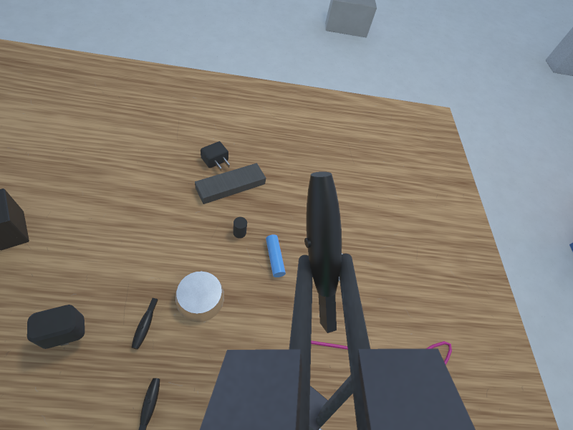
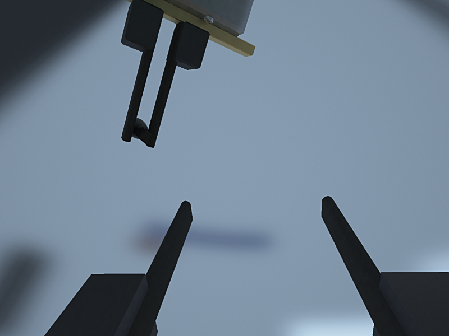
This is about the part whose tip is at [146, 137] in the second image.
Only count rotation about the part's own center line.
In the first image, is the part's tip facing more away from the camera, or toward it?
away
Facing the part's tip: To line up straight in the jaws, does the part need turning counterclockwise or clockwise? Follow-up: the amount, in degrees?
counterclockwise, 24°
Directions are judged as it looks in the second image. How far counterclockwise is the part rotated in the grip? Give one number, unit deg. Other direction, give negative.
-24
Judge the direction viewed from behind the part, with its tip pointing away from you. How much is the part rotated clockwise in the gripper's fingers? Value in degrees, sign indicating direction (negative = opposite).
-24
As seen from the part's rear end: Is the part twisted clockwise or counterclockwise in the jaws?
counterclockwise
